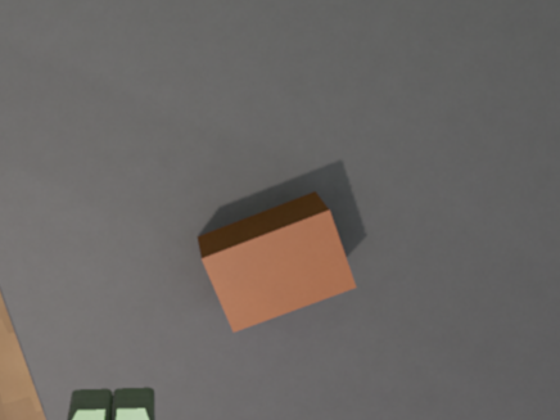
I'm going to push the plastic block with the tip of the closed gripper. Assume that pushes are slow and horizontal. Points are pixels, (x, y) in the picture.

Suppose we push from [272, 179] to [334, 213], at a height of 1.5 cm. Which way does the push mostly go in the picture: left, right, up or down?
right

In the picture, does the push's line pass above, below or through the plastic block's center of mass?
Above it

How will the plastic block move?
It slides, and turns clockwise by about 20° (seen from above).
